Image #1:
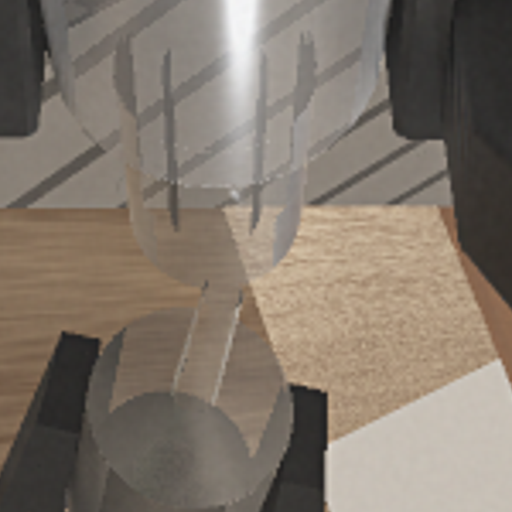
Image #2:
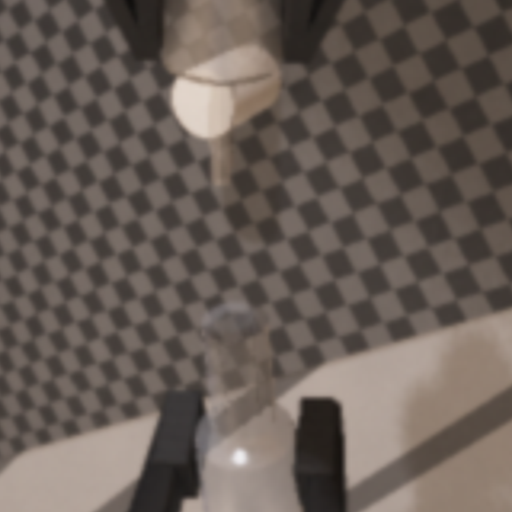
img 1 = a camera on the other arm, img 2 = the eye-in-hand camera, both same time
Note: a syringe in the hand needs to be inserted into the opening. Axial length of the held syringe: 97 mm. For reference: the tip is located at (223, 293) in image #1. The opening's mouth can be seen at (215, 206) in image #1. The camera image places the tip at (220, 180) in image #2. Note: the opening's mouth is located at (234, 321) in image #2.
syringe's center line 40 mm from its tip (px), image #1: (168, 479)
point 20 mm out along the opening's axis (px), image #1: (215, 315)
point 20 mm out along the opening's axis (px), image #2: (223, 214)
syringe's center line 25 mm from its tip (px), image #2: (223, 38)
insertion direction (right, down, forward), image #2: [0.09, 0.94, 0.34]
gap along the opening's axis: 24.3 mm
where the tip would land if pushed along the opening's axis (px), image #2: (234, 309)
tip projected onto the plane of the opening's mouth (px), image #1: (224, 158)
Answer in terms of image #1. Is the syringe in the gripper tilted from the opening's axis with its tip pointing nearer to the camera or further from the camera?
further
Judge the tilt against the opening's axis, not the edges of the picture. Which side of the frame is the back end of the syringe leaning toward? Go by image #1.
Left
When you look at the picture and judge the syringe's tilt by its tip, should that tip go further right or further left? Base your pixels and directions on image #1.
The tip should go further left.
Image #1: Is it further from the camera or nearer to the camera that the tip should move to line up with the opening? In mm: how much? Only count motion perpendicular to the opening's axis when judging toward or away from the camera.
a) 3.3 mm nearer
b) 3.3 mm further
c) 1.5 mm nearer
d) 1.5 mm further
a
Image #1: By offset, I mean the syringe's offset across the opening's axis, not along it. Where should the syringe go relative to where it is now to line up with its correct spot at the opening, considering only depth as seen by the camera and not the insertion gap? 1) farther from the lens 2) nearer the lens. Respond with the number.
2
